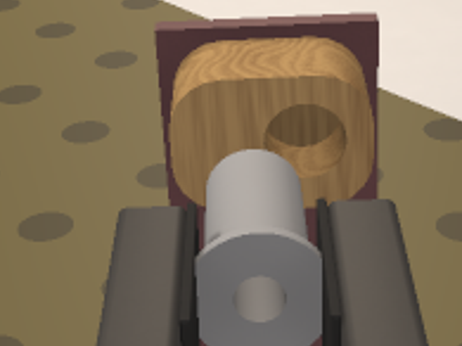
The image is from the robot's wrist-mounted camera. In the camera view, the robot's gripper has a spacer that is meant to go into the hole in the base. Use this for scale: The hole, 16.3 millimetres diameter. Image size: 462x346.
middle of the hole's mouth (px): (305, 141)
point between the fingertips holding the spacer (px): (258, 249)
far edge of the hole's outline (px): (307, 177)
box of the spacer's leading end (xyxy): [206, 149, 300, 233]
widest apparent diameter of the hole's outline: 83 px
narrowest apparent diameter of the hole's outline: 73 px
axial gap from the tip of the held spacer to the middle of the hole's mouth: 31.9 mm
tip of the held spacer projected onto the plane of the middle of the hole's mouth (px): (251, 109)
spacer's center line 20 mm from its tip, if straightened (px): (255, 257)
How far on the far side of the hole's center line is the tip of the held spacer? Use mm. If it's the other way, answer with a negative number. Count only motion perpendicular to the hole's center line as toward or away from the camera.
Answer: -7.7
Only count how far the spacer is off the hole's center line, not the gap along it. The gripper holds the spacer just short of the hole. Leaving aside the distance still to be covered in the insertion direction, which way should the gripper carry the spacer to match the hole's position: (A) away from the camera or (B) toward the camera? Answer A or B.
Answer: A
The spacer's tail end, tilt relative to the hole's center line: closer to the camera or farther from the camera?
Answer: closer
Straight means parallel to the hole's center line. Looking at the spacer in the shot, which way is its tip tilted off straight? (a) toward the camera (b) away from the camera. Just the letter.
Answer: b
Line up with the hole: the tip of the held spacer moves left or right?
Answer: right
